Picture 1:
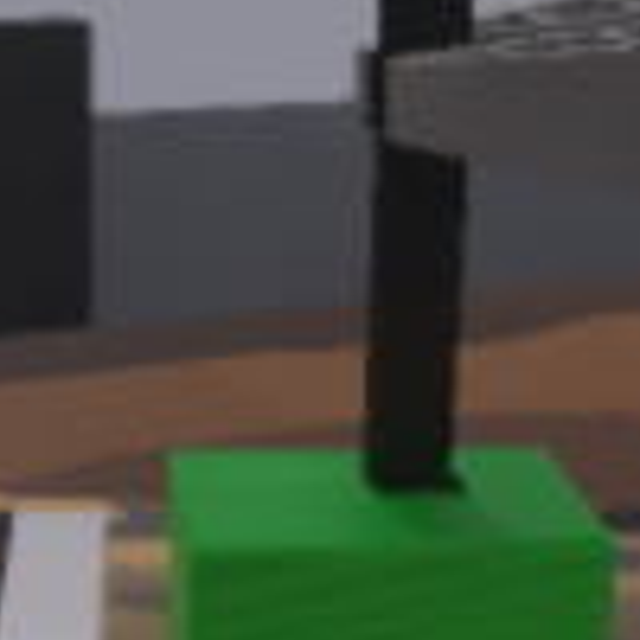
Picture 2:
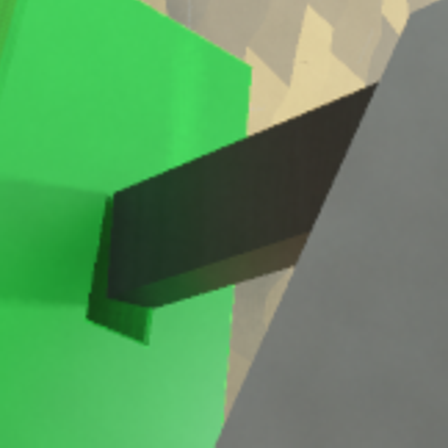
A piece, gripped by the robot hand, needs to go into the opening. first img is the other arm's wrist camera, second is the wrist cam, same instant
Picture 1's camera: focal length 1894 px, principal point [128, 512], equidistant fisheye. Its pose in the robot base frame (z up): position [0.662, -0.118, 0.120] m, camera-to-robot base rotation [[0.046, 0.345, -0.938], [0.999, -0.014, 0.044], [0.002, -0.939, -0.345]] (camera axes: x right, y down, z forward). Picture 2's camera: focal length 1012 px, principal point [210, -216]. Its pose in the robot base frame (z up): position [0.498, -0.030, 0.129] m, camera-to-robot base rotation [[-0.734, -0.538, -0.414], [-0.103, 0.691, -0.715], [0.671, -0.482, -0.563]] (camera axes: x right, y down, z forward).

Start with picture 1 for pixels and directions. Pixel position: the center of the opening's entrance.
[419, 485]
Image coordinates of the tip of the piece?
[405, 484]
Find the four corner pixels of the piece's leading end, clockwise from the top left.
[360, 478], [435, 474], [450, 489], [374, 494]
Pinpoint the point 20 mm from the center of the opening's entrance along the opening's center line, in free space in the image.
[427, 336]
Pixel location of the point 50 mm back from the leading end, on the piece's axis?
[423, 100]
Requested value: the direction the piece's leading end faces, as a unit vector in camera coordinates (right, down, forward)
[0.00, 0.94, 0.35]
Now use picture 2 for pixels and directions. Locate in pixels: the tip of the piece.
[131, 250]
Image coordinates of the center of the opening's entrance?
[127, 269]
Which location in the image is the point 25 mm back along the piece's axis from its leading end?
[302, 188]
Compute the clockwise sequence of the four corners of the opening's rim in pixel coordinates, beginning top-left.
[109, 199], [162, 225], [146, 342], [88, 318]
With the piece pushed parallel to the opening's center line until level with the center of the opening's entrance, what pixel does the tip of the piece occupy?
[130, 250]
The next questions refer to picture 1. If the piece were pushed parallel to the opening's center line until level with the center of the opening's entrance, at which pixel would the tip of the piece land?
[405, 485]
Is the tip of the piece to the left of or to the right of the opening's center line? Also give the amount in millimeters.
Left, 2 mm
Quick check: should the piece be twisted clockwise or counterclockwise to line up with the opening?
clockwise
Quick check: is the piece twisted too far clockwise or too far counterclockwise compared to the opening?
counterclockwise
